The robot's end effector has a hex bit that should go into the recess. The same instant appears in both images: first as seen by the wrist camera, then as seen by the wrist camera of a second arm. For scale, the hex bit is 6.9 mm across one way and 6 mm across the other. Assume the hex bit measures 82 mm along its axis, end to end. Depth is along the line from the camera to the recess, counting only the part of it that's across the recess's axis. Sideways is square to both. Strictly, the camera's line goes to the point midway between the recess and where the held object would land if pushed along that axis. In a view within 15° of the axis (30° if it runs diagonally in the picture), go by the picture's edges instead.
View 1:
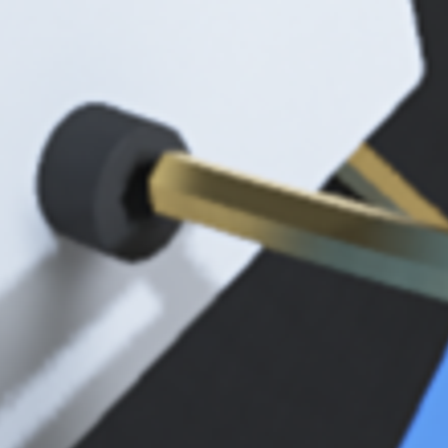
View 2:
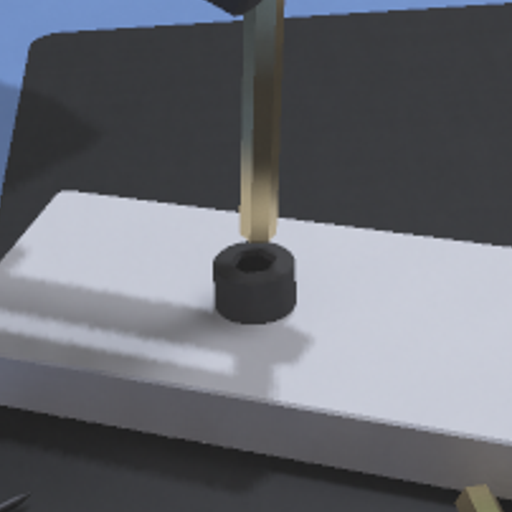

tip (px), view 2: (258, 235)
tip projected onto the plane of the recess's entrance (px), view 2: (258, 252)
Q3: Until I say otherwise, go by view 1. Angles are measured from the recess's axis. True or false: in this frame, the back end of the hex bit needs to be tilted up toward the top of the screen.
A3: False
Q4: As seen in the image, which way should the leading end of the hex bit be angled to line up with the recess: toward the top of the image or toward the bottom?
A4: top
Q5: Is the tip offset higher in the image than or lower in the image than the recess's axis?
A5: higher
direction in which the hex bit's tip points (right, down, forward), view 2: [0.05, 0.81, 0.58]
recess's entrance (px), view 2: (253, 260)
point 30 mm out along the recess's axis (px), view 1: (386, 278)
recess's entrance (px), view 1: (148, 194)
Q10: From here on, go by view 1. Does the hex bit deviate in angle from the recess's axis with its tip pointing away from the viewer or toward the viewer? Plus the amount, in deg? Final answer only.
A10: toward, 5 deg
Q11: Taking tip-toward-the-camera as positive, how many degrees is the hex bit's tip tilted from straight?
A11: 5 degrees
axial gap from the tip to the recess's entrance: 4 mm
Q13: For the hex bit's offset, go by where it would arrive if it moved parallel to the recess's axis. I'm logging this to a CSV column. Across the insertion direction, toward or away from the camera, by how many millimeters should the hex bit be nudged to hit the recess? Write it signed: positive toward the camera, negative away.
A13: -3
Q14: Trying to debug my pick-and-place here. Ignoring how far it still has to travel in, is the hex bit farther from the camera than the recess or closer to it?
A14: Closer
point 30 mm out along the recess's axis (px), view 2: (246, 118)
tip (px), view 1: (166, 180)
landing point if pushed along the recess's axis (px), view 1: (140, 171)
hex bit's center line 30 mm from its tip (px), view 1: (428, 258)
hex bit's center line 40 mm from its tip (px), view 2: (263, 46)
